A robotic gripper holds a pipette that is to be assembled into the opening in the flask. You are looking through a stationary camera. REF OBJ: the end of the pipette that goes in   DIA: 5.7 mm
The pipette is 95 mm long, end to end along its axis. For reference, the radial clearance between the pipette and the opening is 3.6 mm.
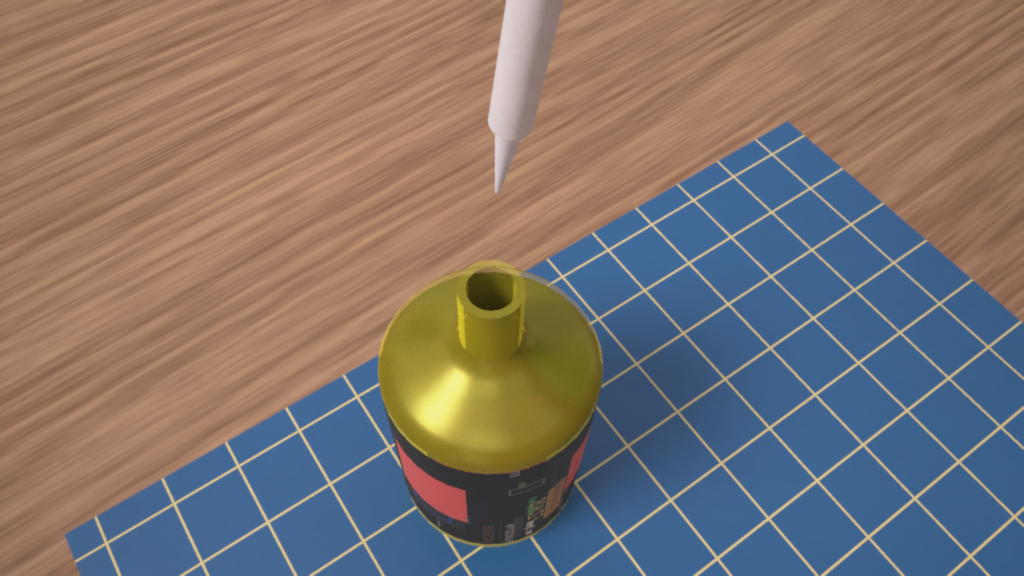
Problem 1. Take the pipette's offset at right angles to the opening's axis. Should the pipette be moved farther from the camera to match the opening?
Yes
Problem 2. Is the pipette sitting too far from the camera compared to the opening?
No
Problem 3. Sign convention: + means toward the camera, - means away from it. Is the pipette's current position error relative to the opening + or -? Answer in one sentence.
The error is +.
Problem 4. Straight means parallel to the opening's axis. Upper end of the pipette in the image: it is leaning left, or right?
right
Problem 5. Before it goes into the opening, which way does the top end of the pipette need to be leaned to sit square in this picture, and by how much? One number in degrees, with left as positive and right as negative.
5.6°
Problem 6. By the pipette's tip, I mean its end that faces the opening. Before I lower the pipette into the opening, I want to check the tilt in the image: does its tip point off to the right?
No
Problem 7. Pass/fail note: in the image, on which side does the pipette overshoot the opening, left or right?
Right
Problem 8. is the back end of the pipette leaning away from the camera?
no
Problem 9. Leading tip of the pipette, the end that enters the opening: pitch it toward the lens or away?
Toward the lens
